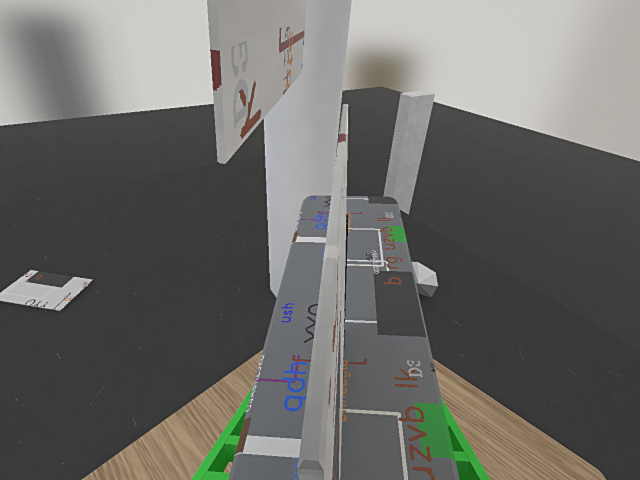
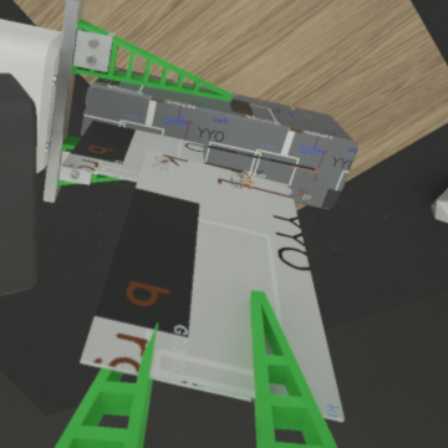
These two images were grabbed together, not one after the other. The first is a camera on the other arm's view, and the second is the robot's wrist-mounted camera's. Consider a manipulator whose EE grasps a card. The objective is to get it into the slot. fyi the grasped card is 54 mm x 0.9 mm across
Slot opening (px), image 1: (345, 257)
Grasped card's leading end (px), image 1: (275, 102)
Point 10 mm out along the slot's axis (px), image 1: (345, 229)
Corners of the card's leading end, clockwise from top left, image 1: (297, 74), (300, 74), (230, 160), (222, 158)
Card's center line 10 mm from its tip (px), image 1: (277, 34)
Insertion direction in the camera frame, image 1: [0.02, 0.84, 0.54]
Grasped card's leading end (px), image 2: (219, 168)
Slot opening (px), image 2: (262, 158)
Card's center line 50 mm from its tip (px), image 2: (216, 264)
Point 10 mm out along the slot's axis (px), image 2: (265, 166)
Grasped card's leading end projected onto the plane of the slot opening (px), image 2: (214, 123)
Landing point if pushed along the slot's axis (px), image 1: (294, 320)

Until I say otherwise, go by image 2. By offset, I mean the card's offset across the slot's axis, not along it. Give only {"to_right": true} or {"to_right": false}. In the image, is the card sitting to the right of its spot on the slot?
{"to_right": false}

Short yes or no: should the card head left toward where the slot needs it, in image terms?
No

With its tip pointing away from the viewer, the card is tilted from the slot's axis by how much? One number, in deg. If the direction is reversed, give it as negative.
-6

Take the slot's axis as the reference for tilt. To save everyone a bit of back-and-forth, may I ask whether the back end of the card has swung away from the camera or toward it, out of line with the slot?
Away

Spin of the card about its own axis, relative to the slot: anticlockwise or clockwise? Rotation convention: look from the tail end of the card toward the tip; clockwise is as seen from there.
Clockwise

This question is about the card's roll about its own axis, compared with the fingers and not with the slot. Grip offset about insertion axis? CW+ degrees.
+13°

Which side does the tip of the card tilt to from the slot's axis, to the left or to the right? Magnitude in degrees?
Right, 5°

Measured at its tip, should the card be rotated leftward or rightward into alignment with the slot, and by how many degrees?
Leftward, 5°

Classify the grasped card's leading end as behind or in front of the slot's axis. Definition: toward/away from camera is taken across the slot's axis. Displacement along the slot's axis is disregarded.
In front

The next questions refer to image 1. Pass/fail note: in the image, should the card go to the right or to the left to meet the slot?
To the right
